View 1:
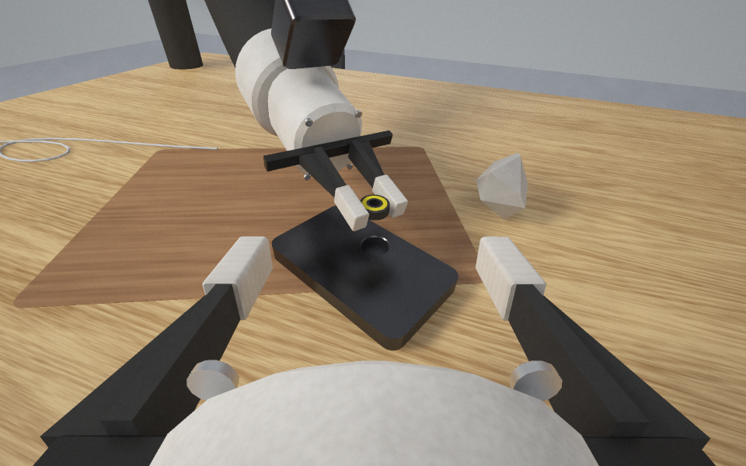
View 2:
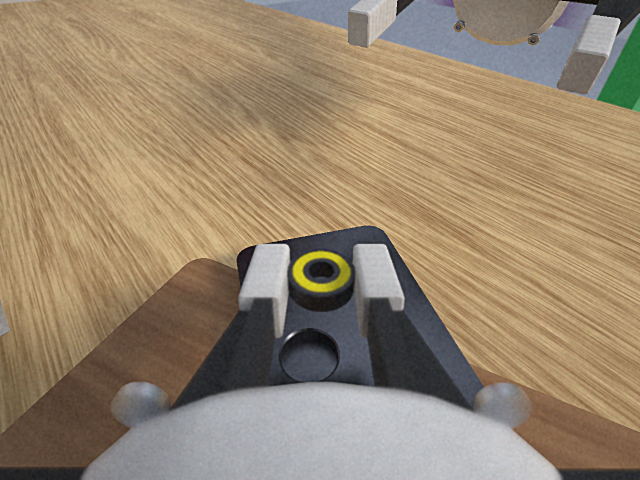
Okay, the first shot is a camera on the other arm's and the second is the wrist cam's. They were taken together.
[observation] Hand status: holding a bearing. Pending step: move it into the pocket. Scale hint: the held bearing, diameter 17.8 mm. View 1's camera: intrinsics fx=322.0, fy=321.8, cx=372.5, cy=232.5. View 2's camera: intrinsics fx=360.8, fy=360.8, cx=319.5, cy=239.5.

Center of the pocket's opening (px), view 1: (375, 245)
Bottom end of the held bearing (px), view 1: (374, 210)
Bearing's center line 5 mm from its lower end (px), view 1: (374, 204)
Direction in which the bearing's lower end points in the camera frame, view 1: [-0.04, 0.75, 0.66]
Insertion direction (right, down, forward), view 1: [-0.03, 0.77, 0.63]
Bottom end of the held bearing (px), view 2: (321, 285)
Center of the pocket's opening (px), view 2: (309, 354)
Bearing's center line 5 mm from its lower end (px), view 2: (321, 272)
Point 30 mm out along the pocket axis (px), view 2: (308, 293)
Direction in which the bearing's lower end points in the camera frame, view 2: [-0.02, 0.77, 0.64]
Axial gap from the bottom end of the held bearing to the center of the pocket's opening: 30.5 mm
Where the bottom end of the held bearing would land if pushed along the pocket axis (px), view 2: (320, 347)
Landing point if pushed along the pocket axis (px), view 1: (372, 249)

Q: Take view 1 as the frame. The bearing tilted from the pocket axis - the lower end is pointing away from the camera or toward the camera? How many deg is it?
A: Away, 2 deg

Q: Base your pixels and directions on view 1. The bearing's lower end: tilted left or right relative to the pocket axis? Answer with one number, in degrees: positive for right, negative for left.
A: -1

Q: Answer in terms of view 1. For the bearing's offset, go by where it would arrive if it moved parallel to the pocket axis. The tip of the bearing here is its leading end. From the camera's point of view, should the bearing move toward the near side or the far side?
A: Toward the far side.

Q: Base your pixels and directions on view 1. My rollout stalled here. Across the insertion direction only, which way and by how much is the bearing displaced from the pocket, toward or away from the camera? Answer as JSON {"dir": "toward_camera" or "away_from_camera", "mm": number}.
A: {"dir": "toward_camera", "mm": 3.8}

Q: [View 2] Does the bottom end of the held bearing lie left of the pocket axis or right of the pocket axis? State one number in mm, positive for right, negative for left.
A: 3.5

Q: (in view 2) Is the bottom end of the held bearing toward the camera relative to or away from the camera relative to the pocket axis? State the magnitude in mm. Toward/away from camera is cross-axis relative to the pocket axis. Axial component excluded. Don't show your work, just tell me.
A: Away, 2.2 mm
